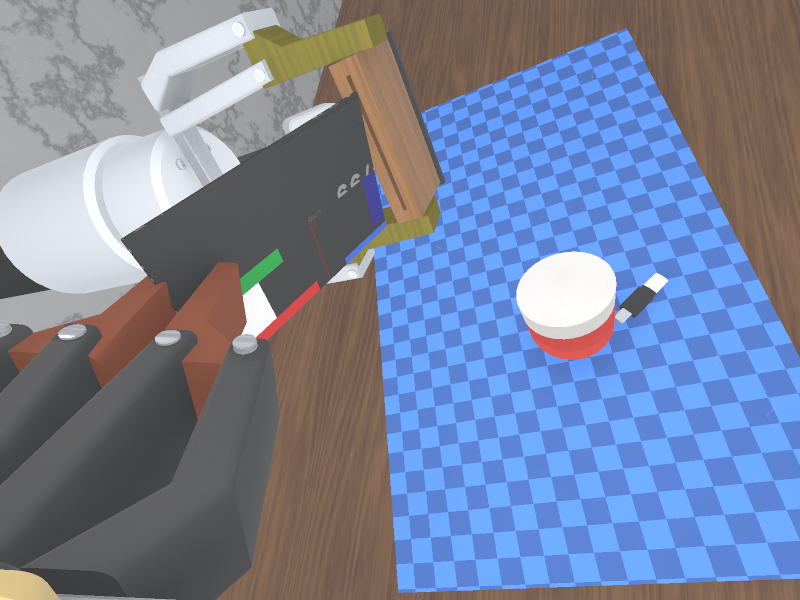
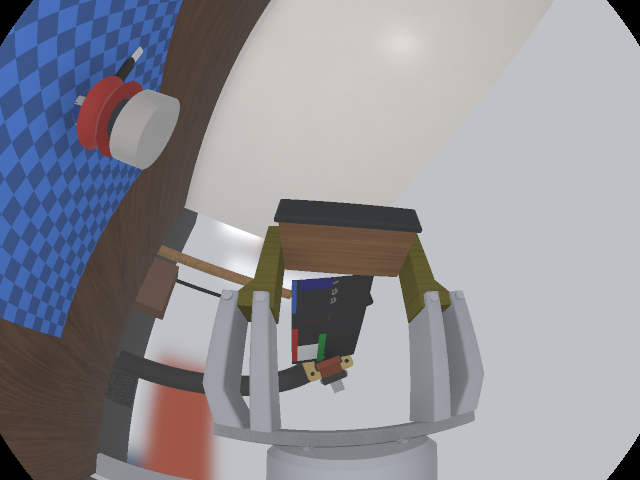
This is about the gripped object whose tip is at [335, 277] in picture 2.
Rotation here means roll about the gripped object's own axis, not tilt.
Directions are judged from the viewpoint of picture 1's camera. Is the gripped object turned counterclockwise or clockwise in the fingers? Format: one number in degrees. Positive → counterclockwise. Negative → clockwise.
14
